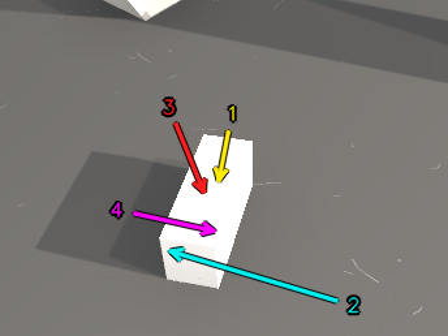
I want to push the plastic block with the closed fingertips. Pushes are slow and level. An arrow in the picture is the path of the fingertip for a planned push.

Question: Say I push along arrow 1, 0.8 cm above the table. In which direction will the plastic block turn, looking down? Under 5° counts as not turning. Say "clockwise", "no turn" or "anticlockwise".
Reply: no turn
